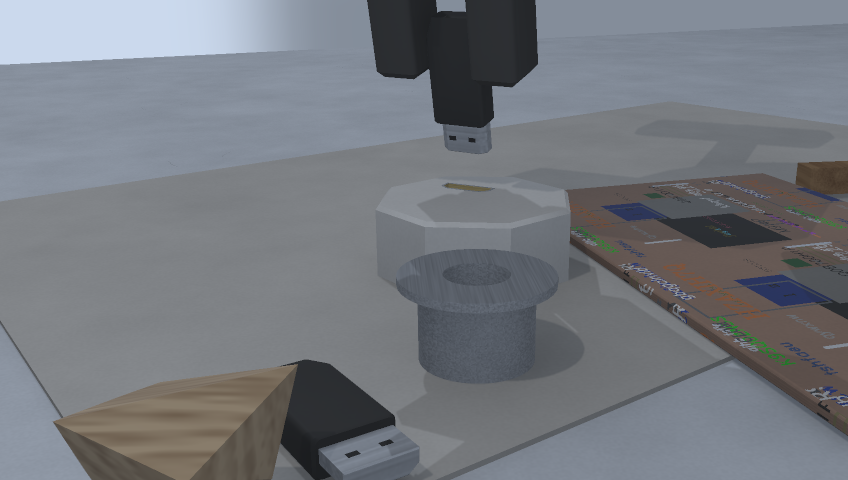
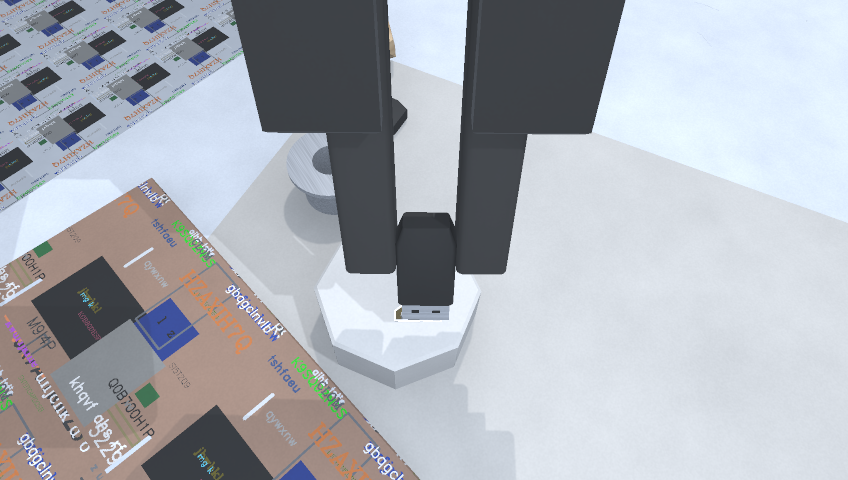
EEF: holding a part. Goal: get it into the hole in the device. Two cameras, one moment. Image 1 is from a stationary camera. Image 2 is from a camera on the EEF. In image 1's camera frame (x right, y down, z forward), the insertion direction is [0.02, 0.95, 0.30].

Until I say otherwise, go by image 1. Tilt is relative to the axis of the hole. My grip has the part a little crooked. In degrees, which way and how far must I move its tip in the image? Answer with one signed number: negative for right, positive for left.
4.5°
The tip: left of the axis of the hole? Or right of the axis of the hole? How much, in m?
Right, 0.0002 m
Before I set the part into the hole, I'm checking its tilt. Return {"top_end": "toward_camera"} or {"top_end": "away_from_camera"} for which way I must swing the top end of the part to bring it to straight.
{"top_end": "away_from_camera"}
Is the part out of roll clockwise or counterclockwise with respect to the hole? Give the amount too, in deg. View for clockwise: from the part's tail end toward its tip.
0.0 deg
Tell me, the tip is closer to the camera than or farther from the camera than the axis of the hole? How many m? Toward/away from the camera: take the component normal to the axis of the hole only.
Farther, 0.0053 m
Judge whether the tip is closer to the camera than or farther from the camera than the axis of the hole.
Farther
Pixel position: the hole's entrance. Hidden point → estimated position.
[466, 187]
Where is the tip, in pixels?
[466, 149]
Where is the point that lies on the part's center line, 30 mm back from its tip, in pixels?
[458, 49]
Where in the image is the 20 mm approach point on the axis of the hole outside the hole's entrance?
[466, 118]
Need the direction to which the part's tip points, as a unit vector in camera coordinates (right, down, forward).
[0.10, 0.86, 0.49]
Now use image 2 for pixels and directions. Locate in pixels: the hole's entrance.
[418, 313]
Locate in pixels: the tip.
[425, 314]
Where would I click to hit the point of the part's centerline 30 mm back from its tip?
[426, 246]
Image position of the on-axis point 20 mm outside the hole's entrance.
[419, 285]
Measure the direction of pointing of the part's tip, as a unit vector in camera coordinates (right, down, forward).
[0.00, 0.70, 0.71]
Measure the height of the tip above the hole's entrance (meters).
0.0101 m
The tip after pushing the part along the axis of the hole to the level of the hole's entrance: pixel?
[424, 327]
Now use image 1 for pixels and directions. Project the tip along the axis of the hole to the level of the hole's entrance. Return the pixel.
[467, 183]
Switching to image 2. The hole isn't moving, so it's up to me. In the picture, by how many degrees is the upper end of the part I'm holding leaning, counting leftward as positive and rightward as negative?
2.0°
